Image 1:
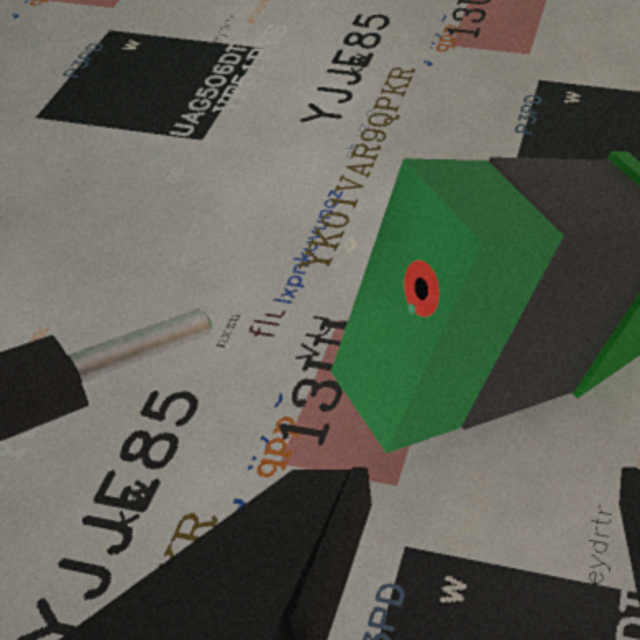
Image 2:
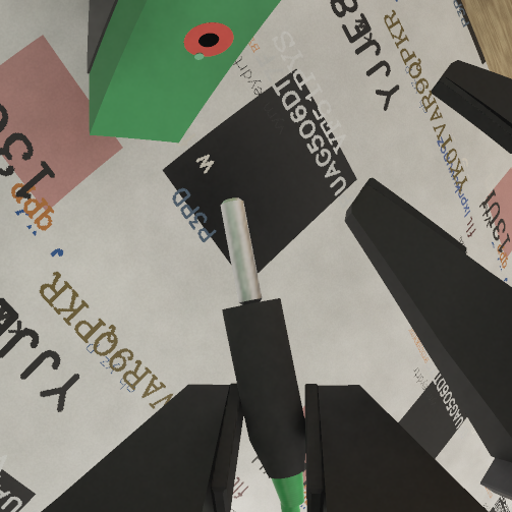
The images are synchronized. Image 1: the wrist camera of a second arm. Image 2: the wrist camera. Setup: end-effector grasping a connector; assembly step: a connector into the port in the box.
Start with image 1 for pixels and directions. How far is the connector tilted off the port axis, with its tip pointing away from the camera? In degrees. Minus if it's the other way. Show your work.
If it were straight, the connector would be seen about 70° from end-on
It's seen about 73° from end-on
Its back end leans 73 - 70 = 3° farther from the camera, so its tip points closer to the camera
=> -3
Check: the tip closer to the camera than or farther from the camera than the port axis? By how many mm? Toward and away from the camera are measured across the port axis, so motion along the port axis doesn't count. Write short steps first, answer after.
Image 1: tip at (207,320), port at (421,288)
Image 2: tip at (231,200), port at (208,40)
Let g be the gap along the axis, d the offset away from image 1's camera, and s the offset downward in image 1
s ≈ 0.1 mm
In image 1 it looks 30.8 mm out along the axis: 0.8 g + 0.6 d = 30.8
In image 2 it looks -1.0 mm across the axis (right is positive): -0.97 d + 0.24 s = -1.0
Solving: g = 37.7 mm, d = 1.1 mm
=> Farther, 1.1 mm
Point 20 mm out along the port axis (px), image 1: (322,303)
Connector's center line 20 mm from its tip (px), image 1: (51,377)
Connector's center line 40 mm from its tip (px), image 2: (277,430)
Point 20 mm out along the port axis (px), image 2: (221,115)
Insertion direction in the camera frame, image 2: [-0.21, -0.95, 0.24]
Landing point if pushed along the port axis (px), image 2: (204,41)
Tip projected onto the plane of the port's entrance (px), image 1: (418,289)
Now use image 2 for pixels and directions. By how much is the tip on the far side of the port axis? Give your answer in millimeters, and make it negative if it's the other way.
0.3
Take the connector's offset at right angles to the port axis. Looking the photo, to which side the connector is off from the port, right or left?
Left
